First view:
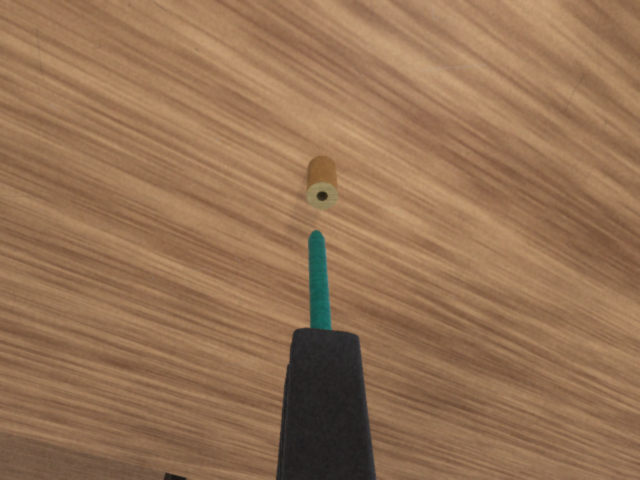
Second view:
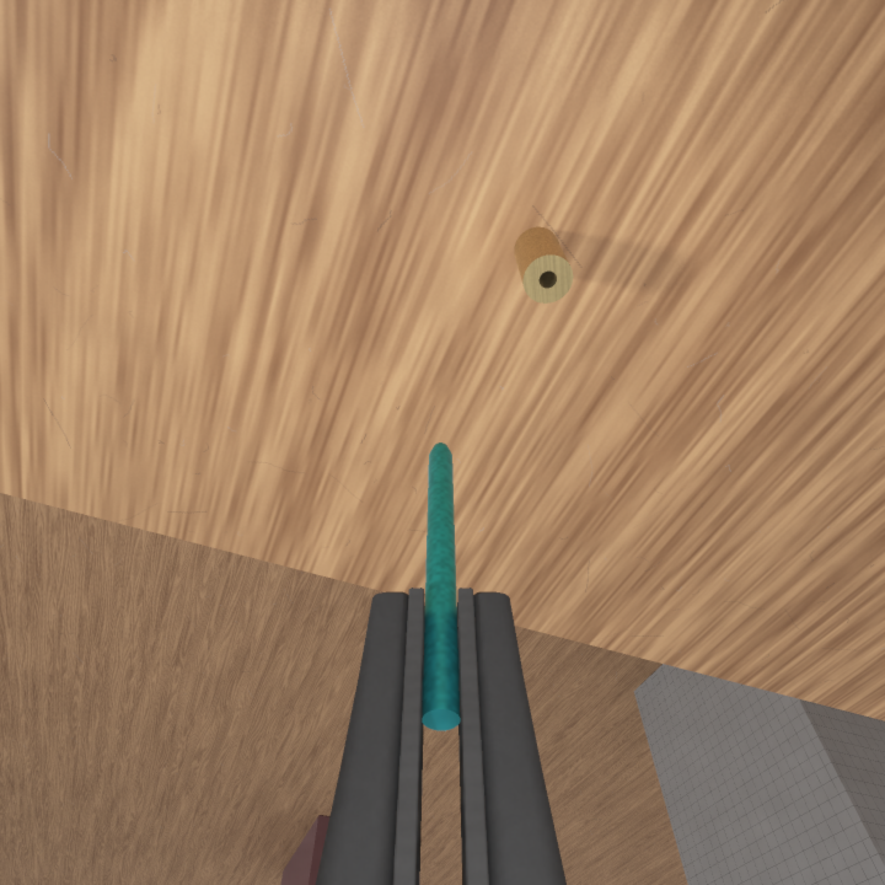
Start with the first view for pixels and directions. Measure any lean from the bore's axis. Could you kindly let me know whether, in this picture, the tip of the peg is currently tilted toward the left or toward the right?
The tip is tilted toward the left.

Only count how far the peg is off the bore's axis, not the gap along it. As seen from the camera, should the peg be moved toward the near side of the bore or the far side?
far

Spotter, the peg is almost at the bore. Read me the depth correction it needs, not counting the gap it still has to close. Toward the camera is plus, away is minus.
-31 mm

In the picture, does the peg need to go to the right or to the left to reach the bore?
It needs to go to the right.
